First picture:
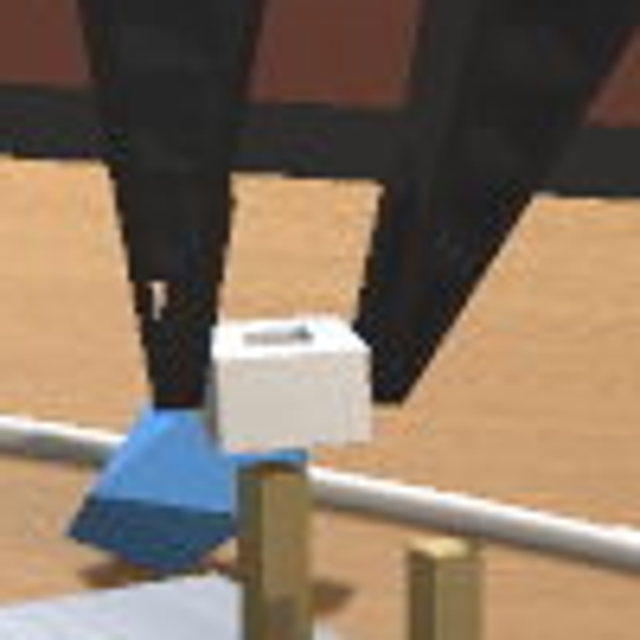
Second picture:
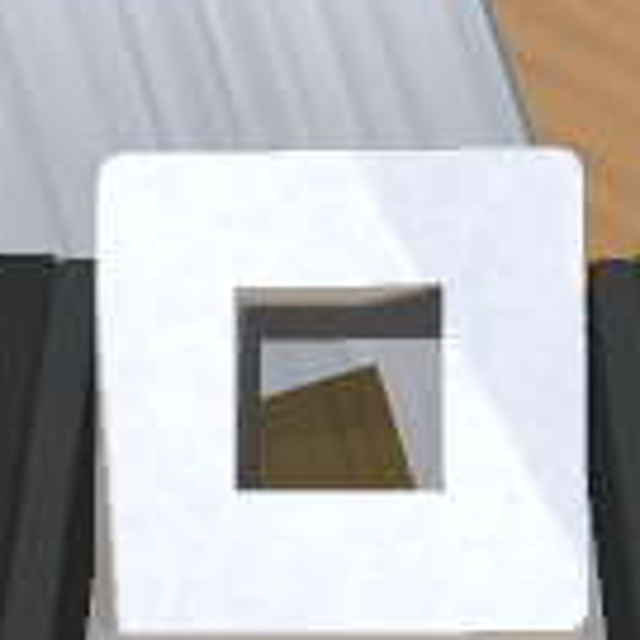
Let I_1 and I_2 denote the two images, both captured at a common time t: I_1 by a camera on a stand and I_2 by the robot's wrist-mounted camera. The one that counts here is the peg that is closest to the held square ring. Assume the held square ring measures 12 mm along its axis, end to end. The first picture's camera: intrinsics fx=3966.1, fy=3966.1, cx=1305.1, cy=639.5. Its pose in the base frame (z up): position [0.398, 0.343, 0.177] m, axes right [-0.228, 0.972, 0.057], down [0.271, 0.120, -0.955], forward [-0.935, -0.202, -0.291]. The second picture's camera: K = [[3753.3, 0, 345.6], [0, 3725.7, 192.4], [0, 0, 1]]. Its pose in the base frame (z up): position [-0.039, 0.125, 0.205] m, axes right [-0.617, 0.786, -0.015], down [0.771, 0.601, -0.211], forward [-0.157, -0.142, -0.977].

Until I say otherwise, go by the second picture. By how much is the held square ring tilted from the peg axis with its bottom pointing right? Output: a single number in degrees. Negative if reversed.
2
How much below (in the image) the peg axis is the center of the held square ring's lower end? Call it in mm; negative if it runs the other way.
-0.3
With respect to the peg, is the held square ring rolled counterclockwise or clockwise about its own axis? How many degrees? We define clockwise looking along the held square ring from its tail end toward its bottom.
17° clockwise
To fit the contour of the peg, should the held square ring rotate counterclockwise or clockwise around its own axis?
Counterclockwise
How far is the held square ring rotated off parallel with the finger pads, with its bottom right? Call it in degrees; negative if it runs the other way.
3
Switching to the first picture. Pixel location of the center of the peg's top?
(272, 467)
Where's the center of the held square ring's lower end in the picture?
(282, 431)
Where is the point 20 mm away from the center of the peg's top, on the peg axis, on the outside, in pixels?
(269, 315)
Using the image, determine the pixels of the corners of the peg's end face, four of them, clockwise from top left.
(235, 465), (283, 458), (309, 470), (261, 476)
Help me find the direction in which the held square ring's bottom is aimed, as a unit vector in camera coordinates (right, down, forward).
[-0.02, 0.95, 0.31]
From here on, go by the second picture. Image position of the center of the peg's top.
(325, 457)
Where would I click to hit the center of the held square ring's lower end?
(356, 434)
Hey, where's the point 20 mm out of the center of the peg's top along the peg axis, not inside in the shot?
(314, 385)
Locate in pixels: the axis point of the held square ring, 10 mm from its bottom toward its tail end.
(342, 398)
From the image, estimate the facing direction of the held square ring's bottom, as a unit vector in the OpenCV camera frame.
[0.06, 0.21, 0.98]
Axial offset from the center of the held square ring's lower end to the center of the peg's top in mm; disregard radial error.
4.6 mm
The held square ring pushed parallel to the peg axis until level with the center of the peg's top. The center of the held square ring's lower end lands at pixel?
(358, 450)
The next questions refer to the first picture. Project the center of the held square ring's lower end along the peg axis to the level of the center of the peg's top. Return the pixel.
(283, 466)
